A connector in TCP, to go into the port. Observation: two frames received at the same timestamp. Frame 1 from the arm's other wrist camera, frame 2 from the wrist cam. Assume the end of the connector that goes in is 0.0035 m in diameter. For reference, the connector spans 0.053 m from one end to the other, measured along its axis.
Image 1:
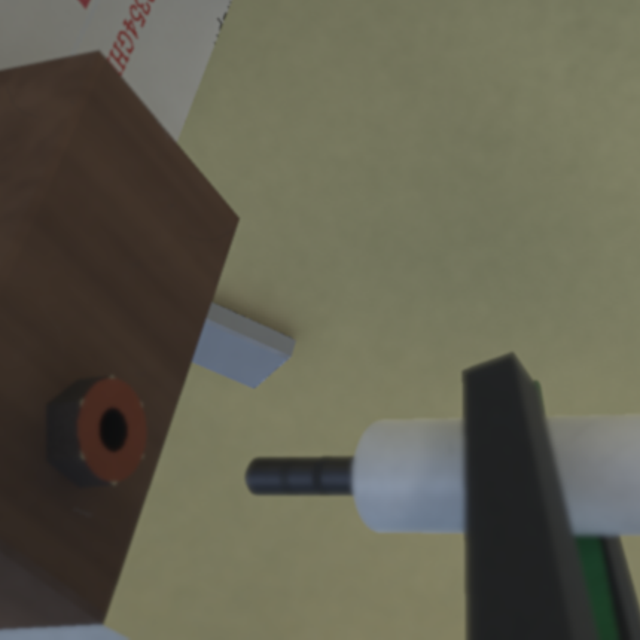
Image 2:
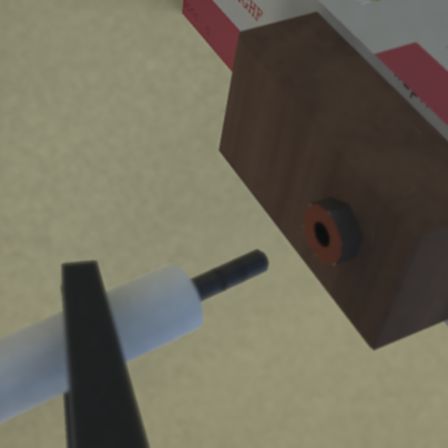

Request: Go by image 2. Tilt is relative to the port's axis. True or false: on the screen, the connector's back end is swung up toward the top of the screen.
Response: False
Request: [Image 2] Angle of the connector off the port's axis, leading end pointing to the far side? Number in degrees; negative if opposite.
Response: 2
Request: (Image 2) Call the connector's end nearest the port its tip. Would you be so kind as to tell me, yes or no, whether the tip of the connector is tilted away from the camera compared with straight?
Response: Yes
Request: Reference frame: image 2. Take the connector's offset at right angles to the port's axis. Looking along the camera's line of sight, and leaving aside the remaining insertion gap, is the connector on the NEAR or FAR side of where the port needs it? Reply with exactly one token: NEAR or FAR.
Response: NEAR
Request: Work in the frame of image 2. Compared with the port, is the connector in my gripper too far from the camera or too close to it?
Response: It's too close to the camera.
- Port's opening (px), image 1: (113, 429)
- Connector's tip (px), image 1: (252, 476)
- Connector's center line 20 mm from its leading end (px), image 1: (441, 475)
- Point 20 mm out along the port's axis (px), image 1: (295, 411)
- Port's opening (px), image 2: (322, 234)
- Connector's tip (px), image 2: (263, 259)
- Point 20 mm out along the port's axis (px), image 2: (211, 273)
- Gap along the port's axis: 13.9 mm
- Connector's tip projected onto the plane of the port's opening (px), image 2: (341, 231)
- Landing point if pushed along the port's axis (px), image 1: (128, 487)
